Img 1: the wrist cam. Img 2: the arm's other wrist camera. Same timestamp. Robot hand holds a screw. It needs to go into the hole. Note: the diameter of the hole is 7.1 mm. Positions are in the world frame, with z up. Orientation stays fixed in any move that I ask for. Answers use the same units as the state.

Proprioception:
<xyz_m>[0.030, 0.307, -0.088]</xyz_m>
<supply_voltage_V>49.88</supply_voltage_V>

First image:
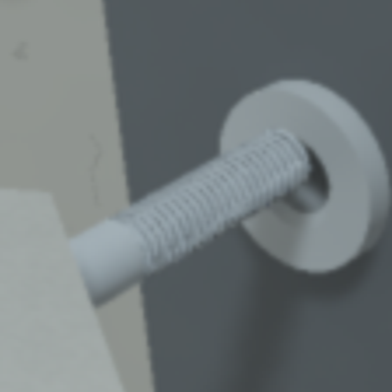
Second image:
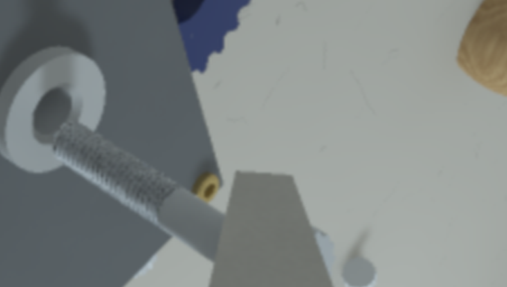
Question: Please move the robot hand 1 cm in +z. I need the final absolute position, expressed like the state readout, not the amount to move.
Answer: [0.030, 0.307, -0.078]
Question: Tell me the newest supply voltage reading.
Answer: 49.88 V
